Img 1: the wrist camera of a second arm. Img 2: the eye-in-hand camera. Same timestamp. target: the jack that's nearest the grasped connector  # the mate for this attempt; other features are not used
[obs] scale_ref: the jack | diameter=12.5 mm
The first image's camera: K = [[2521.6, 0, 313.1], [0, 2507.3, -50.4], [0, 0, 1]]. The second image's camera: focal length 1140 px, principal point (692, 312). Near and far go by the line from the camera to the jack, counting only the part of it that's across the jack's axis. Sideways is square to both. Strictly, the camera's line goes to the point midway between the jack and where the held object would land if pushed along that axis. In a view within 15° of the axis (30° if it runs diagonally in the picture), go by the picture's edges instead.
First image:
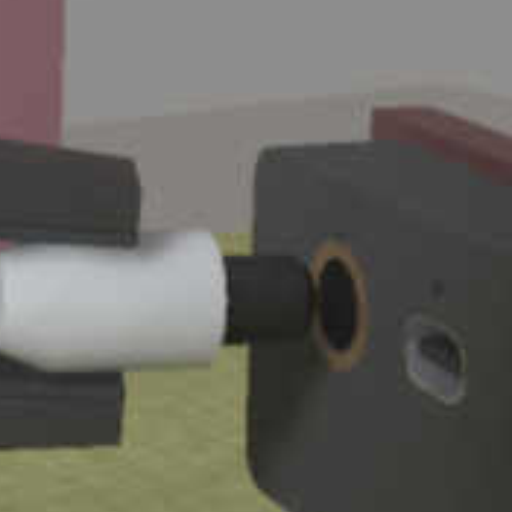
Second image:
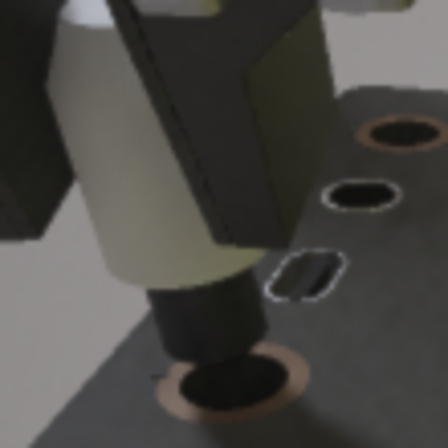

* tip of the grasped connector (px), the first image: (303, 299)
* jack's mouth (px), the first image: (337, 304)
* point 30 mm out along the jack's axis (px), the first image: (123, 323)
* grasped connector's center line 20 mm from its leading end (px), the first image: (157, 300)
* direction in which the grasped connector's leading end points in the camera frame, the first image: [0.93, 0.05, 0.37]
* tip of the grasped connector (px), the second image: (219, 346)
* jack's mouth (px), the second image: (234, 380)
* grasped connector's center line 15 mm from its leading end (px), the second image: (189, 238)
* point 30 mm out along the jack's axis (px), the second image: (196, 150)
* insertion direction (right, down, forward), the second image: [-0.07, 0.86, 0.51]
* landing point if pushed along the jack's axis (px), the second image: (225, 380)
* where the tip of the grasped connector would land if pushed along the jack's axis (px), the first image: (337, 296)

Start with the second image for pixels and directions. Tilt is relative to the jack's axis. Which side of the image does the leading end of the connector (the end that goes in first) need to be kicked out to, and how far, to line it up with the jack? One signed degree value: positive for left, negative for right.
5°

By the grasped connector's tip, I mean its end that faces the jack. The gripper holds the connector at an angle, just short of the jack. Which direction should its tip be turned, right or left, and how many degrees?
Left, 5 degrees
